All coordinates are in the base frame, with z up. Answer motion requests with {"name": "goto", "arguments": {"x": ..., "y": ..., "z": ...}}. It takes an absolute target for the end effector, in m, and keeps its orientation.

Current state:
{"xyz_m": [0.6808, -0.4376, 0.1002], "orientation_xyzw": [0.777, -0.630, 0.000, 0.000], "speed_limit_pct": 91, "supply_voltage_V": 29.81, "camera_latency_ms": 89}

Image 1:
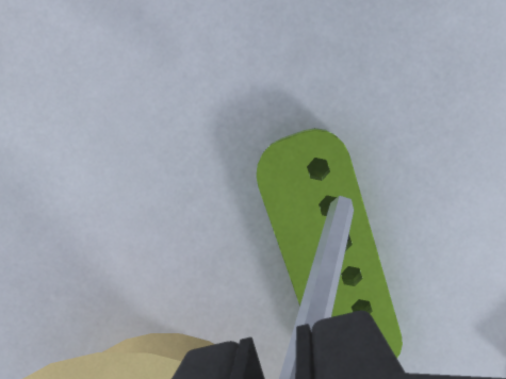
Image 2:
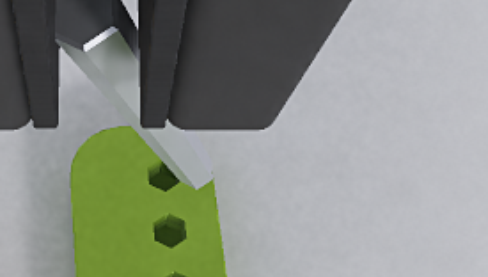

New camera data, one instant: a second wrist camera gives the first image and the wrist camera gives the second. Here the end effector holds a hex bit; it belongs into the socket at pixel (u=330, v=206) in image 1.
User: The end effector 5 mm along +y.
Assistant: {"name": "goto", "arguments": {"x": 0.6808, "y": -0.4326, "z": 0.1002}}
